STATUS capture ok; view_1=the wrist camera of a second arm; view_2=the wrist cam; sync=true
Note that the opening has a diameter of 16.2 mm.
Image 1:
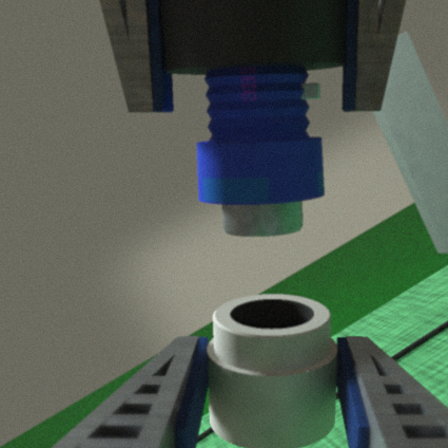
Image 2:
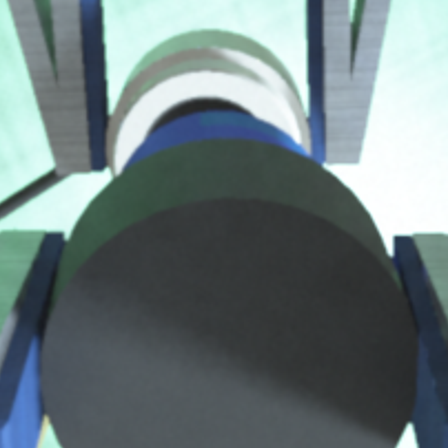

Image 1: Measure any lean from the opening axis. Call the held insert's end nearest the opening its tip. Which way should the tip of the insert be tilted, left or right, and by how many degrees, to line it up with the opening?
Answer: Left, 2 degrees
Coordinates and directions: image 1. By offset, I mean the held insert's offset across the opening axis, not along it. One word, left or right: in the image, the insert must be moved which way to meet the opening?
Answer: right
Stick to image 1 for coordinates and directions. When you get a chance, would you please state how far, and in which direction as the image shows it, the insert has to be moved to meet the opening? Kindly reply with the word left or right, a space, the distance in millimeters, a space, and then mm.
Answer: right 1.6 mm
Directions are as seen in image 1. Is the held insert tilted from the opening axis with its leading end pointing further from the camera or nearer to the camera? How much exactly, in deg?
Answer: nearer, 5 degrees
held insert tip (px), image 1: (263, 230)
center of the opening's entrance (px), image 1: (272, 313)
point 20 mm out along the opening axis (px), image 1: (271, 216)
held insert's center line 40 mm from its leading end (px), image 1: (253, 5)
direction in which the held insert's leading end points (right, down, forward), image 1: [0.04, 0.96, 0.28]
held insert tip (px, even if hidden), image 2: (217, 194)
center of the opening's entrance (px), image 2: (207, 161)
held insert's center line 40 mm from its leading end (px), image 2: (229, 345)
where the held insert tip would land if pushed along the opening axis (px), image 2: (219, 159)
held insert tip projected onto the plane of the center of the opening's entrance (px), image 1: (264, 313)
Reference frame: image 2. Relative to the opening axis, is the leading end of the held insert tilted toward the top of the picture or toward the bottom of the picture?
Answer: up
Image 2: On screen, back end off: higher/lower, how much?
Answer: Lower, 5°
